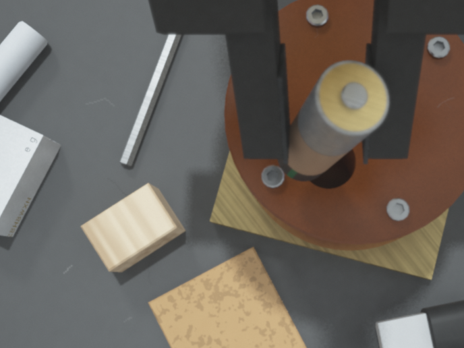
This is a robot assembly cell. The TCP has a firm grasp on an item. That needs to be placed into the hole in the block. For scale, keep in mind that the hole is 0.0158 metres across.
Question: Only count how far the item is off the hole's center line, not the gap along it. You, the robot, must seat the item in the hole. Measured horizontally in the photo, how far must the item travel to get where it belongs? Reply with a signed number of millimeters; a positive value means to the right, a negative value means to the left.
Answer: +7 mm

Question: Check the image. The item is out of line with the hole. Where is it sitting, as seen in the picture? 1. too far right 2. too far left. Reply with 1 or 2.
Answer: 2

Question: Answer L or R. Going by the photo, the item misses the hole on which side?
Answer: L

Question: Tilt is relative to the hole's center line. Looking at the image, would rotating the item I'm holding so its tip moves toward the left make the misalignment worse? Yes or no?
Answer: Yes
